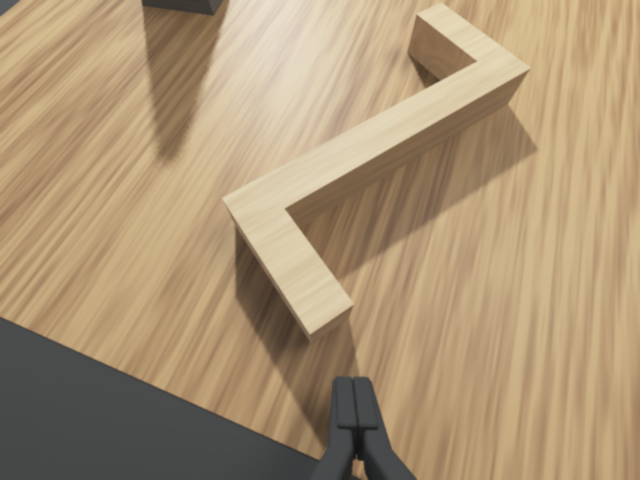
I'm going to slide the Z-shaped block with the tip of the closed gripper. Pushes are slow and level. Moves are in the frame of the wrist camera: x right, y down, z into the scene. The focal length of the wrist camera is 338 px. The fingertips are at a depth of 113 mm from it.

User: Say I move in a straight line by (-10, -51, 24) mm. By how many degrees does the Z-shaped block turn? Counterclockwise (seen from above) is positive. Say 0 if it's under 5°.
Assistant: -11

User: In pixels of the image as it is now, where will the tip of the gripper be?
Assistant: (320, 240)

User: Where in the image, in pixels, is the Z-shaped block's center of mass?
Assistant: (387, 143)

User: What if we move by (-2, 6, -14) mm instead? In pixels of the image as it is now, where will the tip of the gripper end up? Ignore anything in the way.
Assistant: (350, 434)
